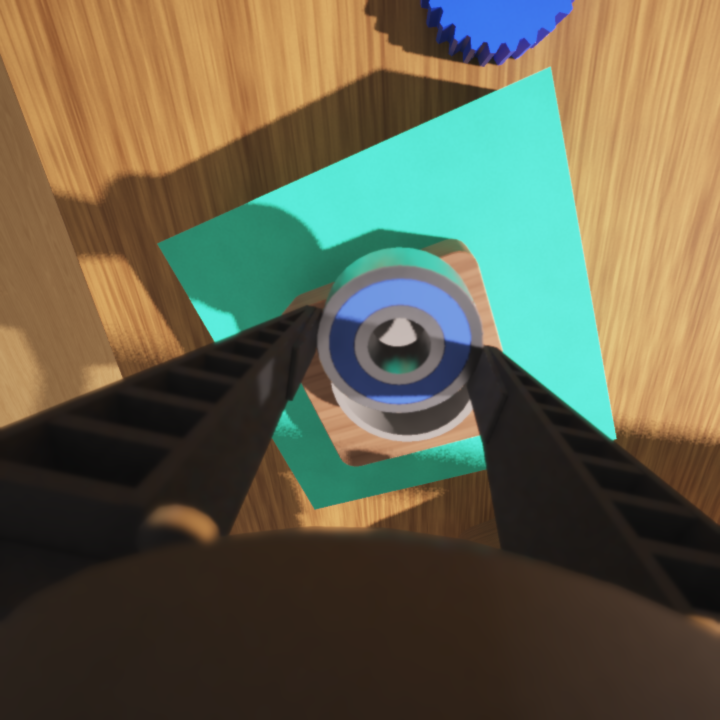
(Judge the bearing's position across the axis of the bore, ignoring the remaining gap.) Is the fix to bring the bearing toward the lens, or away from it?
Away from the lens, 21.1 mm.
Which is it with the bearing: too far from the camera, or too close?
Too close to the camera, 21.1 mm.
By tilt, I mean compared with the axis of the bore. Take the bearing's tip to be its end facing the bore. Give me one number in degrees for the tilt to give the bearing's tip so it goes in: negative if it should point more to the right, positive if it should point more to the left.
-2.5°
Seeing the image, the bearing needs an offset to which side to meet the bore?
The right
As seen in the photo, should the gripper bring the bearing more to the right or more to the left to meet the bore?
It should bring it more to the right.
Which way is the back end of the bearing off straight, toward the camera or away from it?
Away from the camera, by 4.3°.
